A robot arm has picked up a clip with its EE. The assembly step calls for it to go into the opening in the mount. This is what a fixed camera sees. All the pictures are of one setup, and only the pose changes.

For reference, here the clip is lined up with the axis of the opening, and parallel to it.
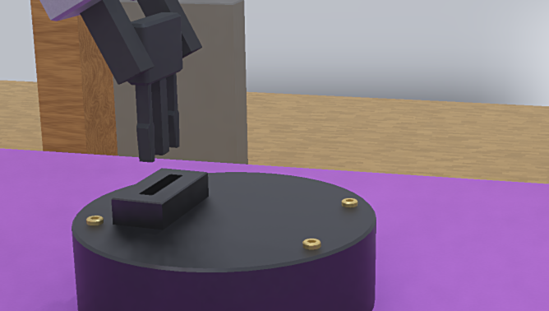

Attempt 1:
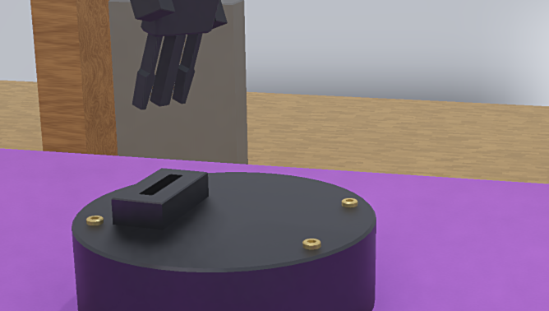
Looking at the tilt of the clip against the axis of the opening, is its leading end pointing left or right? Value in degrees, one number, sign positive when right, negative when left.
-15

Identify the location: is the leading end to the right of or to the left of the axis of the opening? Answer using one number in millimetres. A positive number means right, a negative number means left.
0.6

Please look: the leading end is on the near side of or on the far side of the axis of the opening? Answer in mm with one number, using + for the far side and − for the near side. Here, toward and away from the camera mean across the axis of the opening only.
6.1

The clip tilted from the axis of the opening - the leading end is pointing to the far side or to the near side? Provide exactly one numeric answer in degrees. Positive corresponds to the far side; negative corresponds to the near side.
9

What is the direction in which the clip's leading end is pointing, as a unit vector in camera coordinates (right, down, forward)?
[-0.27, 0.88, 0.39]

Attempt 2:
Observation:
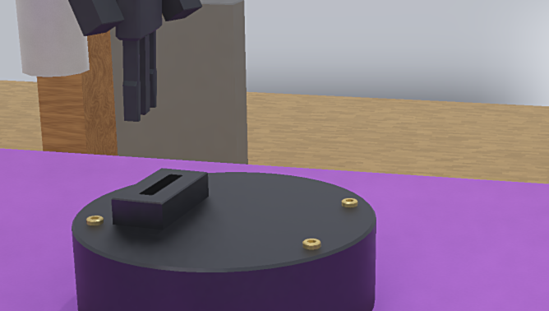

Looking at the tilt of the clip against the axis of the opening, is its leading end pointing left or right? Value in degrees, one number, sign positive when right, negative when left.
-2

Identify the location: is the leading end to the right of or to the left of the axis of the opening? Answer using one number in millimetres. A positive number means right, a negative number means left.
-5.4

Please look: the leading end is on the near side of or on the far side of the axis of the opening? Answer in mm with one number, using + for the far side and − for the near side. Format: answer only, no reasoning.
-6.9

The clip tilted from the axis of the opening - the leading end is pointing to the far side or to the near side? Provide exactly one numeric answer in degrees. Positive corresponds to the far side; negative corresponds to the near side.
1

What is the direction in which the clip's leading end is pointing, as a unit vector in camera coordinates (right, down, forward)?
[-0.04, 0.95, 0.32]

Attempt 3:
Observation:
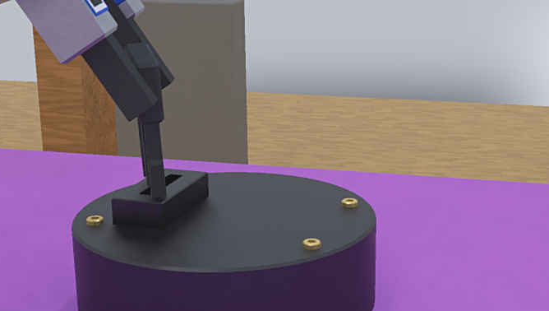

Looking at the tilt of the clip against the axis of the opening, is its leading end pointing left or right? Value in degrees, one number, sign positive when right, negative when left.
3

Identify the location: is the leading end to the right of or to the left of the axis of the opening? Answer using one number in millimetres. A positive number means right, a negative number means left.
-2.2

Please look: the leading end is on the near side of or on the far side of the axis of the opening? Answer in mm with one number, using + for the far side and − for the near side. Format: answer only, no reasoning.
-4.2

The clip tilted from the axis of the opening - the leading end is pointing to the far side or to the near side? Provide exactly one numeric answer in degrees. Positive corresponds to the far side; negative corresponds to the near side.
5

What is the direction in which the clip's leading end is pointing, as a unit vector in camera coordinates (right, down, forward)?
[0.04, 0.92, 0.39]

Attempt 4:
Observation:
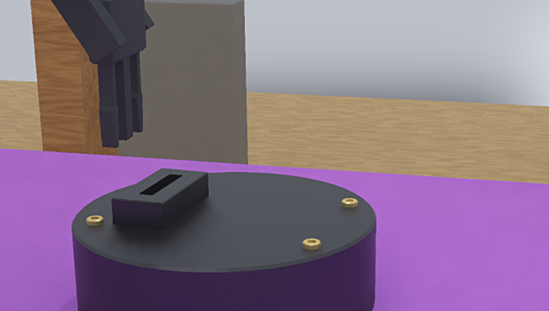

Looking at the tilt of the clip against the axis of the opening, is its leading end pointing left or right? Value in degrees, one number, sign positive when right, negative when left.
0

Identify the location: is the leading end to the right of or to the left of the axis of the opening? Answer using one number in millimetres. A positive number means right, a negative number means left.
-11.2

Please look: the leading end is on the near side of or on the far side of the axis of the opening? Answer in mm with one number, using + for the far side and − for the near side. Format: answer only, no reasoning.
-19.7

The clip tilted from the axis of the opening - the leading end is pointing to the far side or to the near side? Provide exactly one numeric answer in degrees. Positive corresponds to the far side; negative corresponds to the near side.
0

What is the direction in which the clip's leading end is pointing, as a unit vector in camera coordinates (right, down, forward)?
[0.00, 0.95, 0.31]
